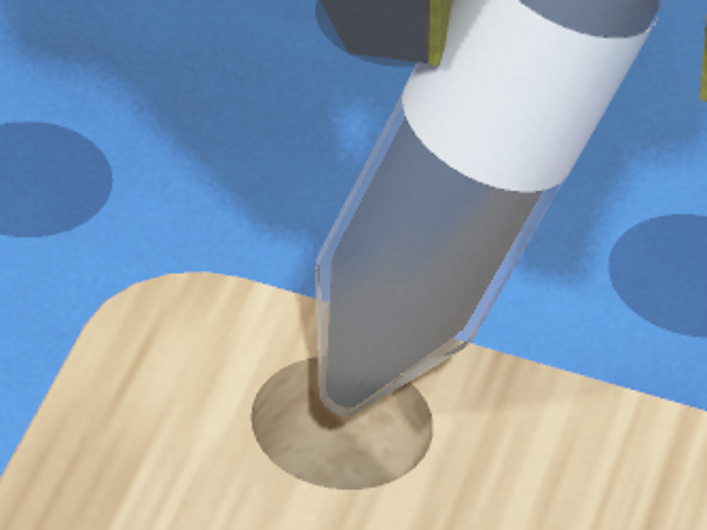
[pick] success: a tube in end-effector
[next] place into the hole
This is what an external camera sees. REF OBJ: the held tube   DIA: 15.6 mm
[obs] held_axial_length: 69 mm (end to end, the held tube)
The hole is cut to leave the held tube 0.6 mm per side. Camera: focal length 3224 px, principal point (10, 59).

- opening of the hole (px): (342, 421)
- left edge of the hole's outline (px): (251, 411)
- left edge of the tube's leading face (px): (319, 393)
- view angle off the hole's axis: 43°
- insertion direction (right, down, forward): [0.00, 0.76, 0.65]
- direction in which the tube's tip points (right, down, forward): [-0.31, 0.74, 0.60]
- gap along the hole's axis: 2.7 mm
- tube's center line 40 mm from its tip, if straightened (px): (372, 69)
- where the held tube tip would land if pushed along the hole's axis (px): (337, 420)
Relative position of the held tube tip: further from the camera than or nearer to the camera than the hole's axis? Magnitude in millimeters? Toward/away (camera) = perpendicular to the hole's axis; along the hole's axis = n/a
further, 0.1 mm
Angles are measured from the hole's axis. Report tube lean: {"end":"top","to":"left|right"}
{"end":"top","to":"right"}
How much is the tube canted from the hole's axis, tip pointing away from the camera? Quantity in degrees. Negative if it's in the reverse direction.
-5
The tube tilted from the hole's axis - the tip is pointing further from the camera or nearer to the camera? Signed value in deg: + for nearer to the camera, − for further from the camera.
+5
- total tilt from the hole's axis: 18°
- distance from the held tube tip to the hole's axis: 0.5 mm
